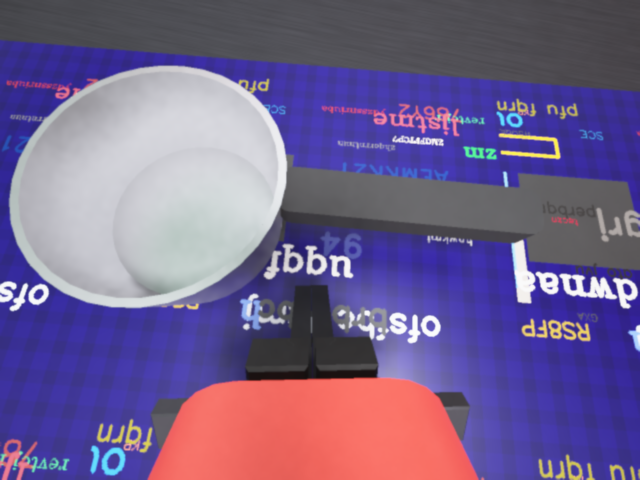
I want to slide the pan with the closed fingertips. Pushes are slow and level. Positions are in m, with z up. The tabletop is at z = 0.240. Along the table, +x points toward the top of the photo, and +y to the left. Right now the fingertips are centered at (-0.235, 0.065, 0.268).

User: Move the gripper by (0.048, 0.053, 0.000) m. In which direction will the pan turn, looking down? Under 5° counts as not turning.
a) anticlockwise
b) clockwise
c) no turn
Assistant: c

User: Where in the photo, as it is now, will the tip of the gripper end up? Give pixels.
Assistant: (209, 208)
